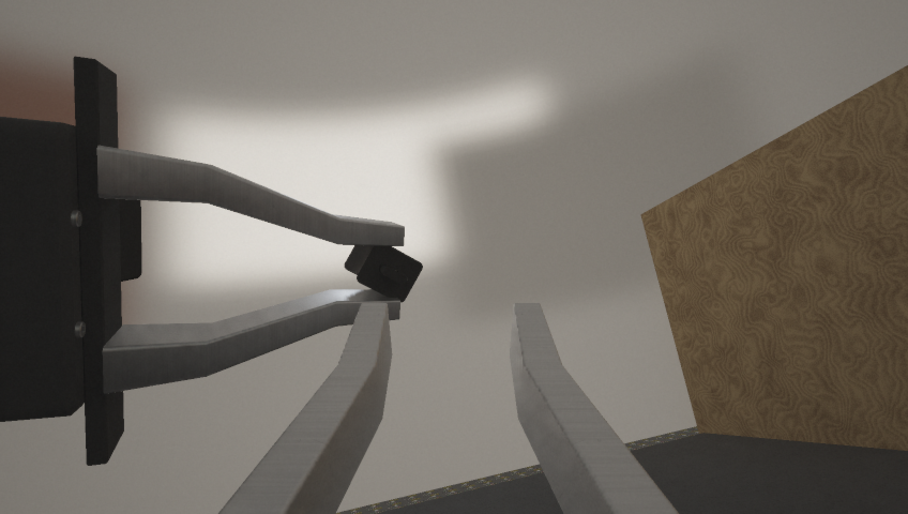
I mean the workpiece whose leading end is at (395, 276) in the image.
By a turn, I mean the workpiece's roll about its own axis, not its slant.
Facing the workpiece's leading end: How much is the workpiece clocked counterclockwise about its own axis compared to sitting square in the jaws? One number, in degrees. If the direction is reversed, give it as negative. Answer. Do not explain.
-26.9
